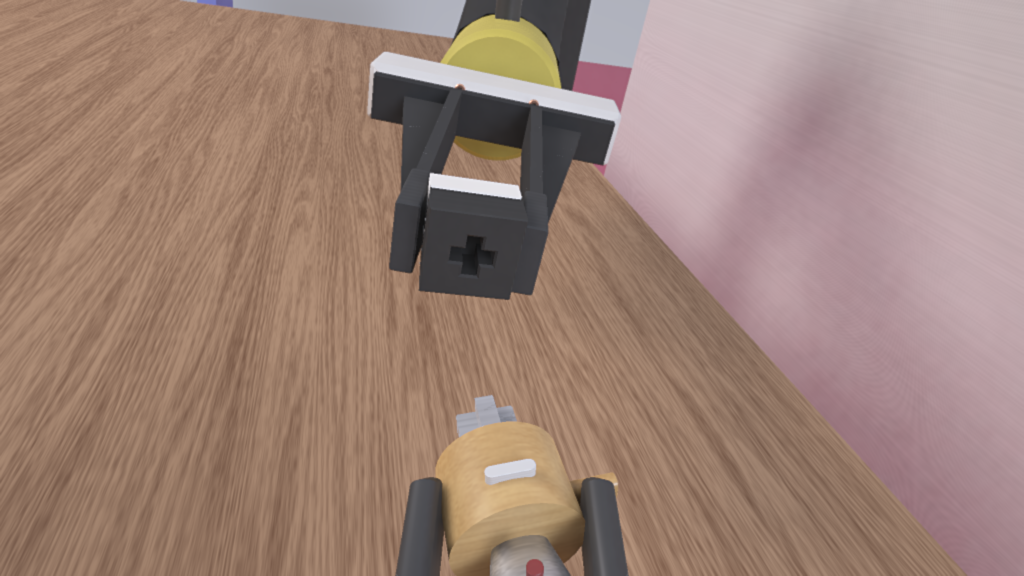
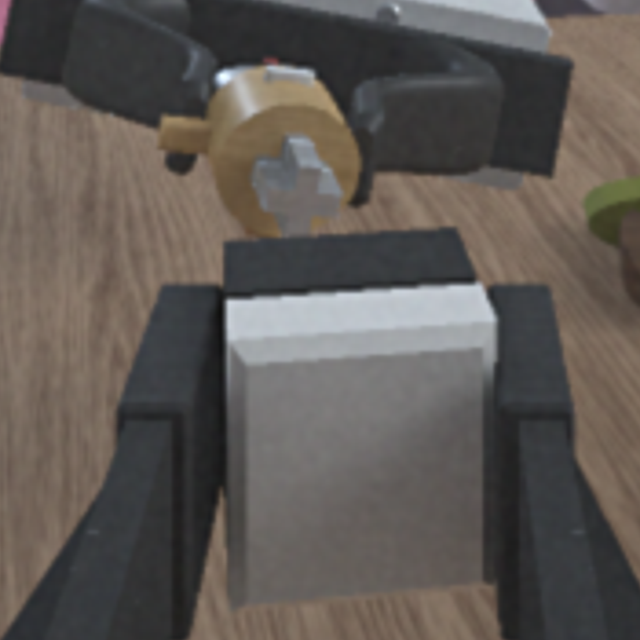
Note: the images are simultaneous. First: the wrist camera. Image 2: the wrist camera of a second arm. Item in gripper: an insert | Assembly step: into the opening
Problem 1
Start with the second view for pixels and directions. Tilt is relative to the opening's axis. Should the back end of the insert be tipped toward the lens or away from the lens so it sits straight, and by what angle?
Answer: Away from the lens, 3°

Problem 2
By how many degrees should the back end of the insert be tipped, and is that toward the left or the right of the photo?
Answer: 6°, toward the right.

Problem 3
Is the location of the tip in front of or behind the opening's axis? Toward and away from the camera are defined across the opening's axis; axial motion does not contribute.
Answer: Behind

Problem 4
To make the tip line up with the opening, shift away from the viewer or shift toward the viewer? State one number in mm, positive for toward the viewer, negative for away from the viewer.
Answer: 5.0

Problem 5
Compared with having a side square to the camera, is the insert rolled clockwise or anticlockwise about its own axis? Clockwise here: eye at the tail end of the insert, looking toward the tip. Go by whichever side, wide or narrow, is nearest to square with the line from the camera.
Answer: Anticlockwise

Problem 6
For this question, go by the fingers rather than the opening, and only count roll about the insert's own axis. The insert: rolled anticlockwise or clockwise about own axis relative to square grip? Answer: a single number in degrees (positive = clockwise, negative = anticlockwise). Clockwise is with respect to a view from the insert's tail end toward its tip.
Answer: 0

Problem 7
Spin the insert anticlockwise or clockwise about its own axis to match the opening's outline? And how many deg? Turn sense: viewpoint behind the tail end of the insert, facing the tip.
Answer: 11 deg clockwise
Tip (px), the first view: (484, 416)
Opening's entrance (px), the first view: (472, 257)
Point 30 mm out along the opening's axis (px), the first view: (479, 325)
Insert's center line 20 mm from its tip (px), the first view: (507, 500)
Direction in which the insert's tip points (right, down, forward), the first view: [-0.23, -0.53, 0.82]
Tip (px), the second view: (303, 203)
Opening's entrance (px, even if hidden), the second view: (341, 349)
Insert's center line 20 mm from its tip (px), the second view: (279, 148)
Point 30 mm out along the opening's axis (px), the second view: (318, 234)
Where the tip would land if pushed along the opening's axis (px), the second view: (338, 395)
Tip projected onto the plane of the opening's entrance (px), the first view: (470, 273)
